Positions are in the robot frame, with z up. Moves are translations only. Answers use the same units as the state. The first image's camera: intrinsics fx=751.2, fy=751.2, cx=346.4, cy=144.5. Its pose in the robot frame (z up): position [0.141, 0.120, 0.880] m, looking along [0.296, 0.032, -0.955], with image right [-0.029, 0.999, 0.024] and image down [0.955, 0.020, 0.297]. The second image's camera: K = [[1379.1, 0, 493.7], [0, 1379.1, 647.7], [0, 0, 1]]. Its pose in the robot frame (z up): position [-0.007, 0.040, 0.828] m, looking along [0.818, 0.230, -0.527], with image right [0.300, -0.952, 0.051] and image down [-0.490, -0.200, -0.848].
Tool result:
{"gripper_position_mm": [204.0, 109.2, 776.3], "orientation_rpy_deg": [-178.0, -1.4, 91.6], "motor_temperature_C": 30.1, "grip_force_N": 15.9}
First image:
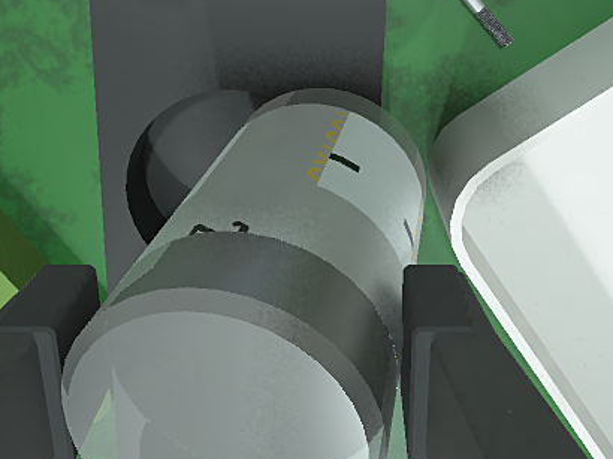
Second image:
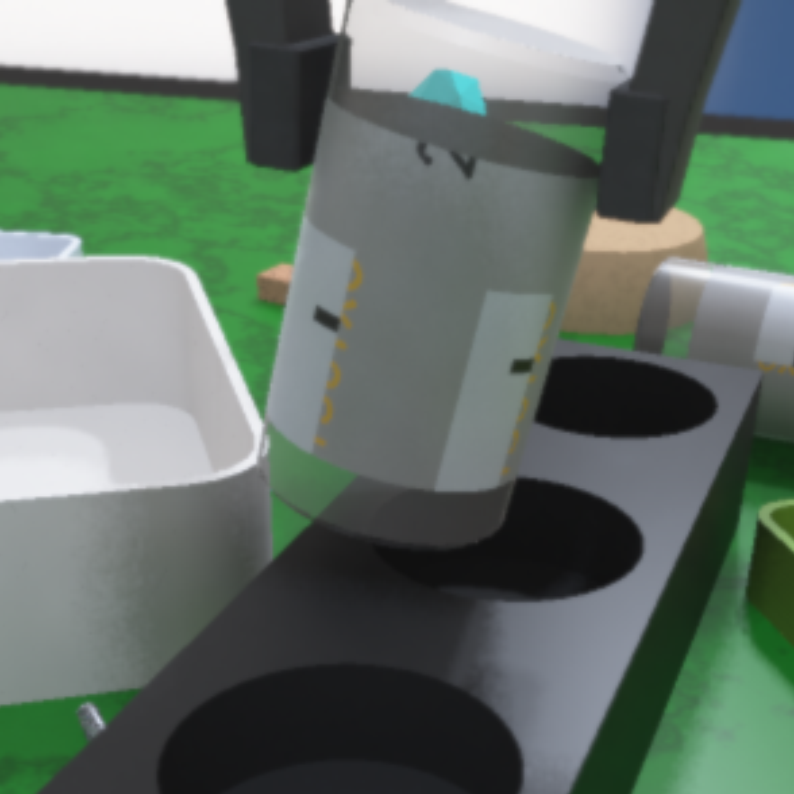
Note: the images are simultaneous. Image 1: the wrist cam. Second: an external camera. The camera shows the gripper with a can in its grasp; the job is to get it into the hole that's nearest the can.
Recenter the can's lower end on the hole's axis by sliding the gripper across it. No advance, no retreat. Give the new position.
[209.9, 87.2, 776.3]
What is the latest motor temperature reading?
30.1 C
